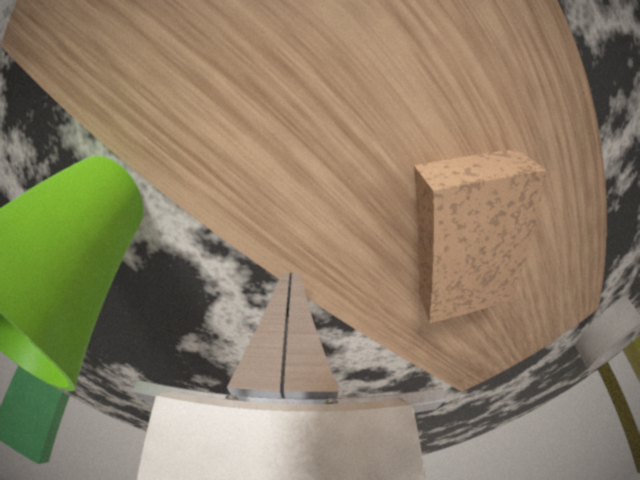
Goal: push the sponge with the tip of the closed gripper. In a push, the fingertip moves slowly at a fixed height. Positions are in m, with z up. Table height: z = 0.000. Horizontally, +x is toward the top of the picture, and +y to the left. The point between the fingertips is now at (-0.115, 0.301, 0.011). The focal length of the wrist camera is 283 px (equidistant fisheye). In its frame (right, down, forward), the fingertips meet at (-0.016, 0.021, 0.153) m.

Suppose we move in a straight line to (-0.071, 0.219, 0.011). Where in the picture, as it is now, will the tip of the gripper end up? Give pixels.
(455, 210)

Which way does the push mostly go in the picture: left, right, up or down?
right

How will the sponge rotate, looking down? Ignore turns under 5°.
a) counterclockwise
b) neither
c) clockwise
c
